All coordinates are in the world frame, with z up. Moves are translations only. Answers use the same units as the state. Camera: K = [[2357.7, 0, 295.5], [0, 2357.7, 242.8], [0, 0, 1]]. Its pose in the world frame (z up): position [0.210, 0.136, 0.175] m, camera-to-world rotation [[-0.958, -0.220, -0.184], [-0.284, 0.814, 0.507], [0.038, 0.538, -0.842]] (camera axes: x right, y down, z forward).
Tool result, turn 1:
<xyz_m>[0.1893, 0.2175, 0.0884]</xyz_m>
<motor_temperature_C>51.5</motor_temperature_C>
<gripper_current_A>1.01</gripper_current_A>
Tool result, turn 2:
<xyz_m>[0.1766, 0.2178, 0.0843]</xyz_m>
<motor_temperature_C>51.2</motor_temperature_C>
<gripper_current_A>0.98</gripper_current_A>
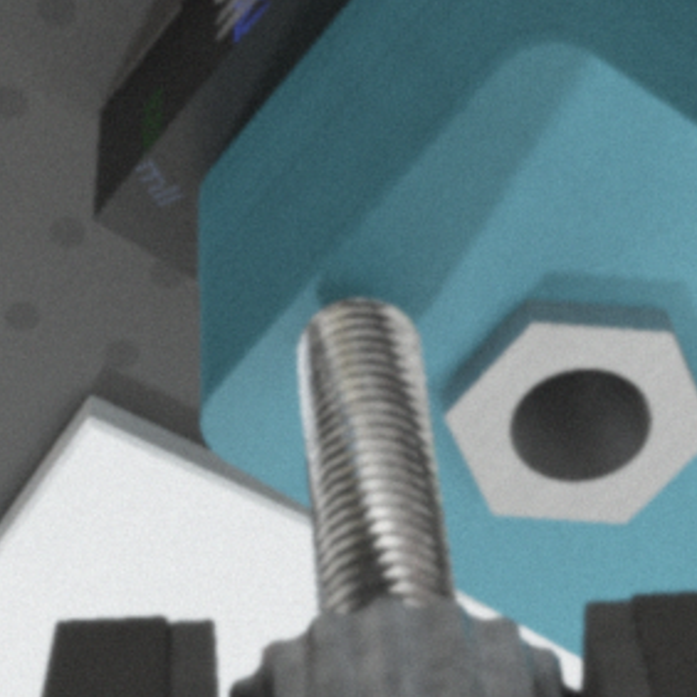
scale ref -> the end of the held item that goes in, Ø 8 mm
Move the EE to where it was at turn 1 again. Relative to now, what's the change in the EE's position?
[0.0127, -0.0003, 0.0041]
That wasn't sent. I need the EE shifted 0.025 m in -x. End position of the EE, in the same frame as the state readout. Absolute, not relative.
[0.1516, 0.2178, 0.0843]
